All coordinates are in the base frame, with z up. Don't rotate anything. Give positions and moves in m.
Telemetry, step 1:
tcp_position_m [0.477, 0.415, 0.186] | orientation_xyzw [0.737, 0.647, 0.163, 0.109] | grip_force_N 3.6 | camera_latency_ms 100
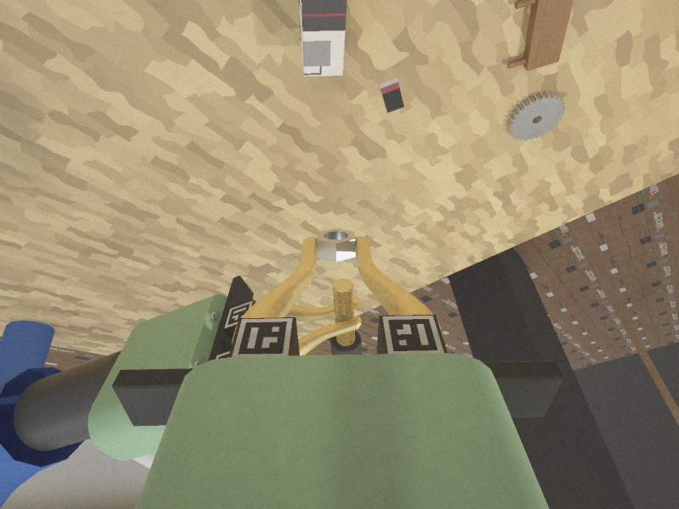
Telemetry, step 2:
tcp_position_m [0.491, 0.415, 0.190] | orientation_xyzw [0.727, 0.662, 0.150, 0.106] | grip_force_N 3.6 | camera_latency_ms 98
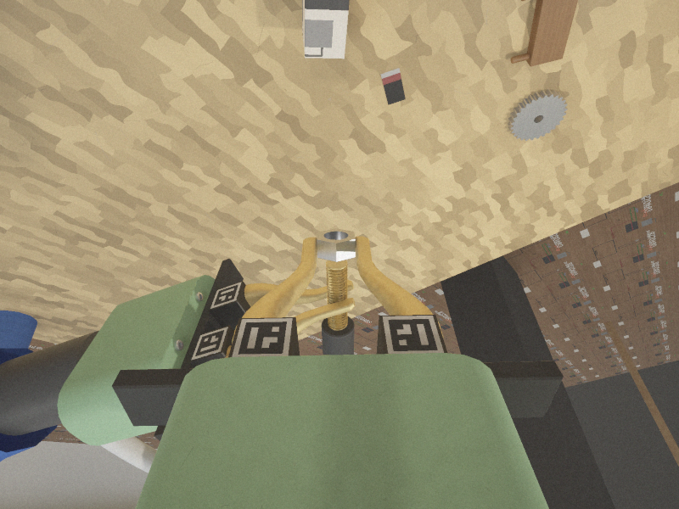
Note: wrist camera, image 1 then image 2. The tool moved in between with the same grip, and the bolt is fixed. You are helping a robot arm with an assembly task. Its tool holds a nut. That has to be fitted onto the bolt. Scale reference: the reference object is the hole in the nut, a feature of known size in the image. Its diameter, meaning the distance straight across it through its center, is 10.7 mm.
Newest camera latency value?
98 ms
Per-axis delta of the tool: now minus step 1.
[0.014, 0.000, 0.004]
